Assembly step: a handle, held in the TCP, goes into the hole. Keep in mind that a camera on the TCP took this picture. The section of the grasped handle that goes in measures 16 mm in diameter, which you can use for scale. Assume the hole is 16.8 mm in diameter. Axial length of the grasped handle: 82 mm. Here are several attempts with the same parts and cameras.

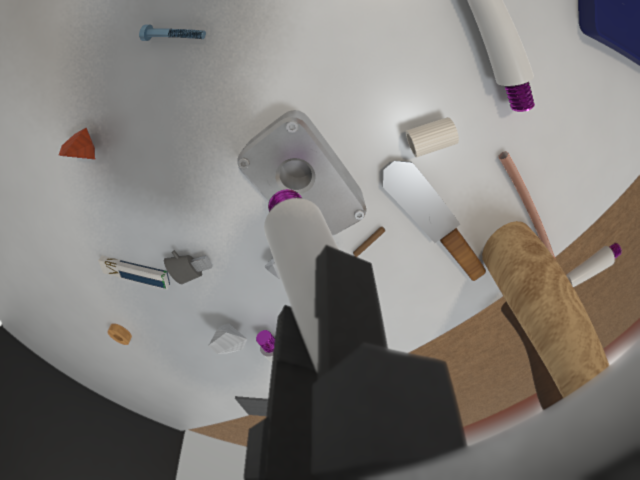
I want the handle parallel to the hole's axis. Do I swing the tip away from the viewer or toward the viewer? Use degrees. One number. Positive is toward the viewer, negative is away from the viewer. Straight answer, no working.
6
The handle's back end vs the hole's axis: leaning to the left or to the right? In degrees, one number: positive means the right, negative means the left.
16

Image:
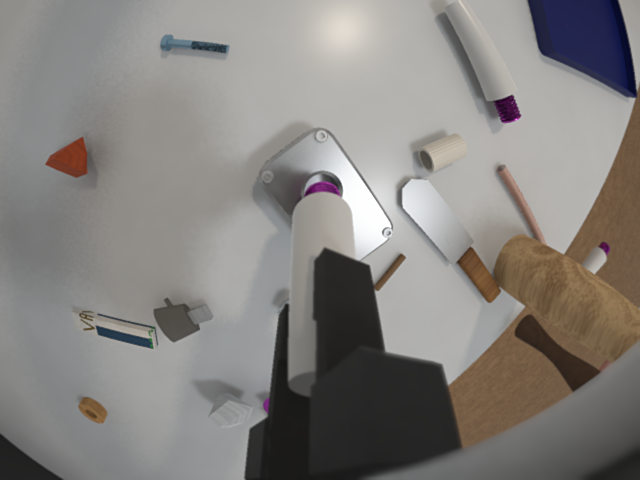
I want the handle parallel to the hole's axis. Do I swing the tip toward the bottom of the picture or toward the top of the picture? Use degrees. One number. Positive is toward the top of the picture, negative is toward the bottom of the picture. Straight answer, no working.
-18
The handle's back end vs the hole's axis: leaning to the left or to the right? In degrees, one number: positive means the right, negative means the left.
-8

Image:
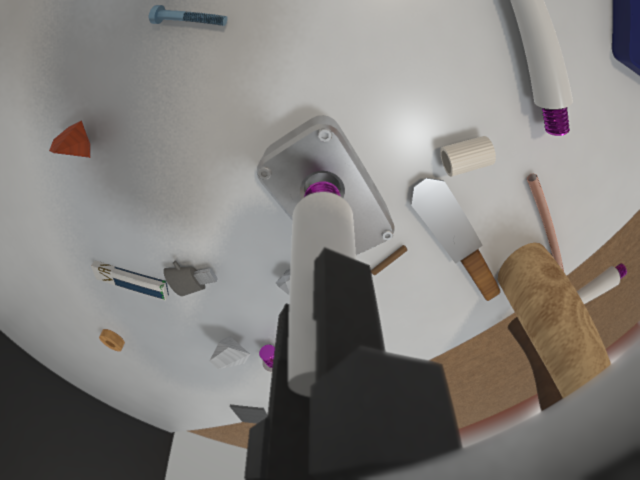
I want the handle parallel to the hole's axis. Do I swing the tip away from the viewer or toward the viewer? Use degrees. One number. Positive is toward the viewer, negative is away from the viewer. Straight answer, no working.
0
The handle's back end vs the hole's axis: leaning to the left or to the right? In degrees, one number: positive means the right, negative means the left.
0

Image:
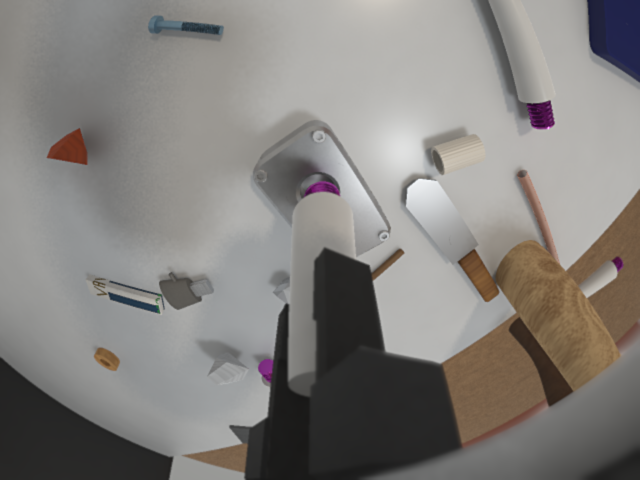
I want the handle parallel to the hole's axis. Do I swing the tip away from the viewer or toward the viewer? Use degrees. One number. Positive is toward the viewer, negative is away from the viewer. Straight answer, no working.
-4
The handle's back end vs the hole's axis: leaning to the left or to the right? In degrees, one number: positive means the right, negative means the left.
-3

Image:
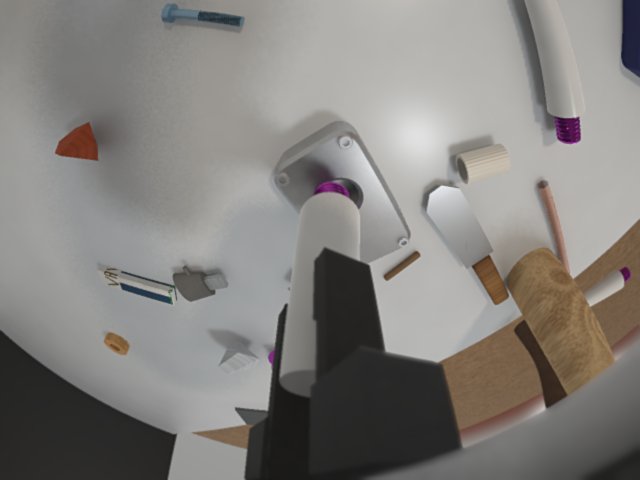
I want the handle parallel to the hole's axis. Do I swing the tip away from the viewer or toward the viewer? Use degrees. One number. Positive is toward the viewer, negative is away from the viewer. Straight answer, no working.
0
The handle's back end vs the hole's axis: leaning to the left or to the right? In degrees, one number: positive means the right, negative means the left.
-4

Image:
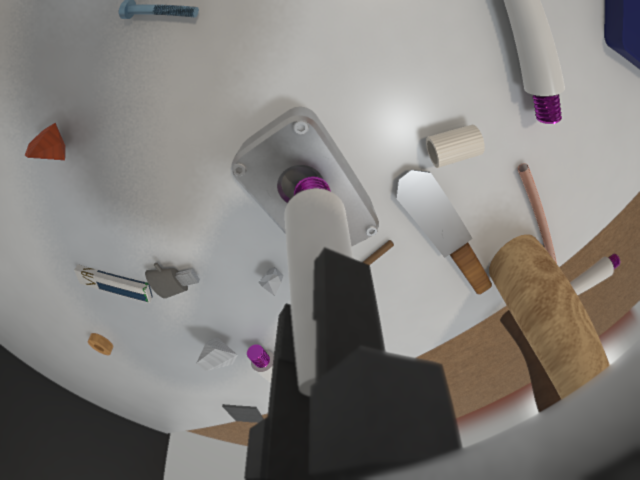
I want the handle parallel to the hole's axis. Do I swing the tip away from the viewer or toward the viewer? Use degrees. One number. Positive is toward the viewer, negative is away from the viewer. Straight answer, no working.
-1
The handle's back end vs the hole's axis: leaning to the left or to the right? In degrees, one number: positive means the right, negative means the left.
2

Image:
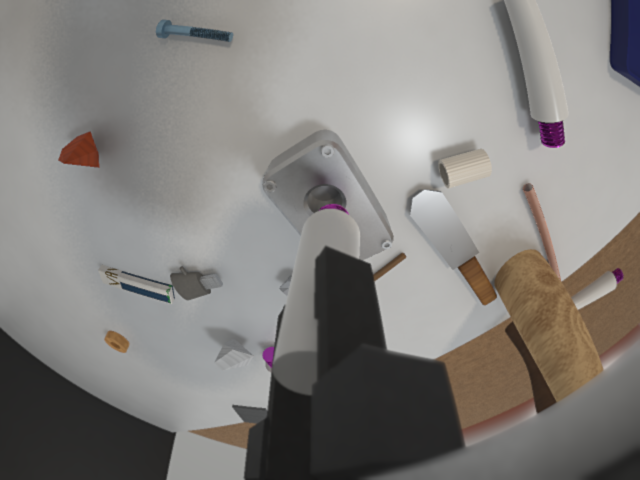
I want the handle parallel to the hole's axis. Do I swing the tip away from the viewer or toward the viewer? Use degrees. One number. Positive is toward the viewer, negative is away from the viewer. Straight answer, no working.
11
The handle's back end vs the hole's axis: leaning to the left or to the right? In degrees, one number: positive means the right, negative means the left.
-5

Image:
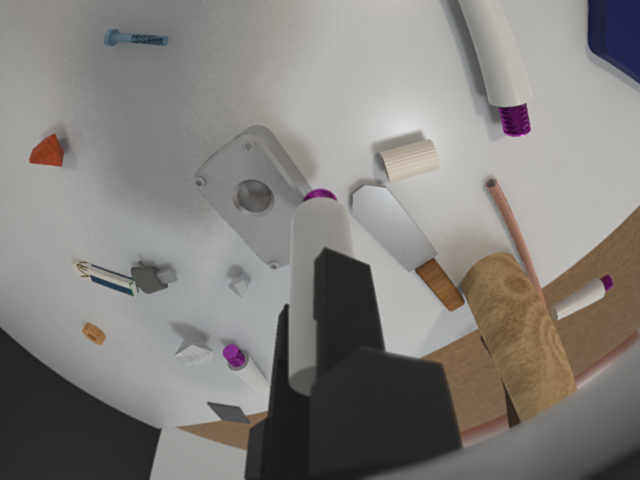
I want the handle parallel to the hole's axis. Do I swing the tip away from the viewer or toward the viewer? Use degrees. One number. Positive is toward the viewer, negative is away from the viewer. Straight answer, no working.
3
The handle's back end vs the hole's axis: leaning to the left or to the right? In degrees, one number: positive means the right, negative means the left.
1
